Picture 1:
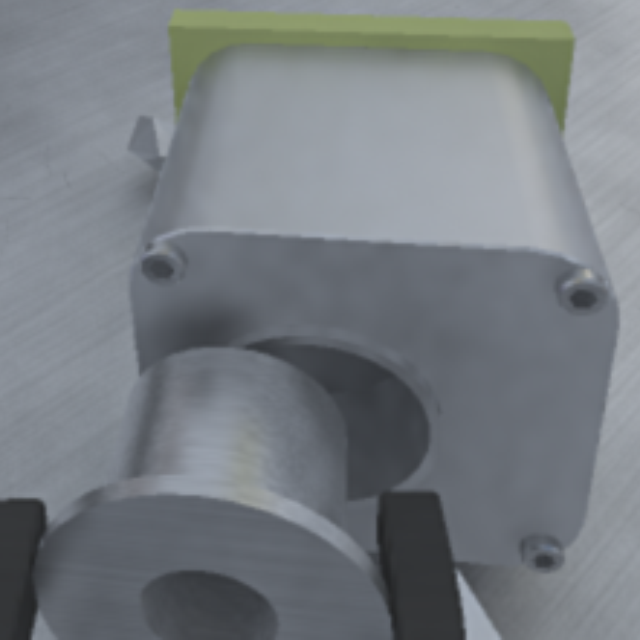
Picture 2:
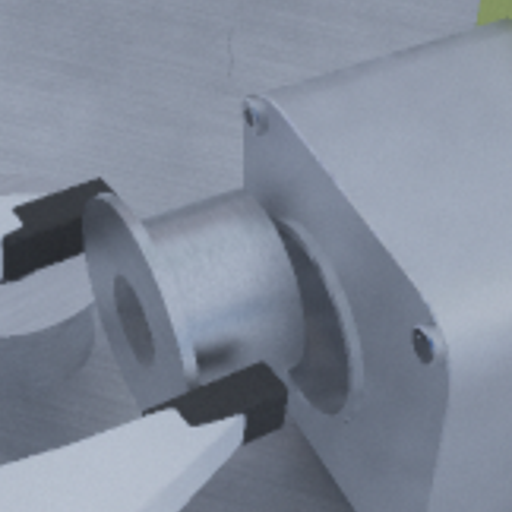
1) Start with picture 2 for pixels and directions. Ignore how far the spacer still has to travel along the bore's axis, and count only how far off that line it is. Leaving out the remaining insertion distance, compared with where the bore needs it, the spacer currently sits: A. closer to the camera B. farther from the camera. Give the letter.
B

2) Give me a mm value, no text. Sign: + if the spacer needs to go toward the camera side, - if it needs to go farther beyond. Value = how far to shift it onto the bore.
6.4

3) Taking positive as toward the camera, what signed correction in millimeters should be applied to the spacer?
+6.4 mm

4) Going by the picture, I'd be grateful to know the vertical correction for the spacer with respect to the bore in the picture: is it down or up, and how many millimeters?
Down, 8.8 mm

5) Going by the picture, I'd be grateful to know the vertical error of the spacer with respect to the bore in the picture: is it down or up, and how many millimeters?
Up, 8.8 mm
